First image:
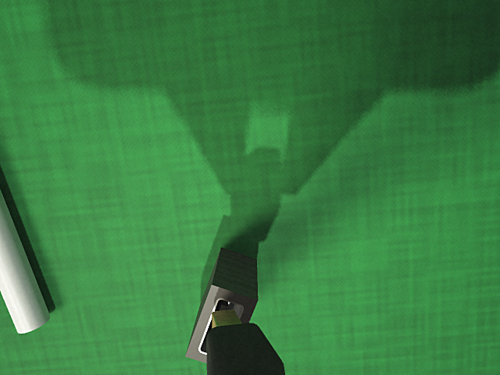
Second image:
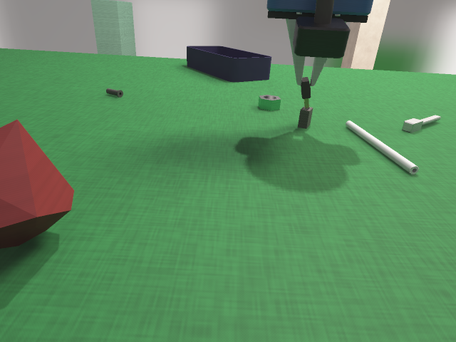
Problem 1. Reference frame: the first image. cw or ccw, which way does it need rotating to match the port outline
cw
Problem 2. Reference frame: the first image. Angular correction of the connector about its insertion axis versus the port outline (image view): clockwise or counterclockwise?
clockwise
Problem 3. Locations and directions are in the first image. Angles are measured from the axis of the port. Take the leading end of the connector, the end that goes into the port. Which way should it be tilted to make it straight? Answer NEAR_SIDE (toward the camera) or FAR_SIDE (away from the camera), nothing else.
NEAR_SIDE
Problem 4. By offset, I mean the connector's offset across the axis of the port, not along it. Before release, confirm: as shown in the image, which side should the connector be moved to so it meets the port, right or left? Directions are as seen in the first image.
Left
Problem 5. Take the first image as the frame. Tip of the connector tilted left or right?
Left
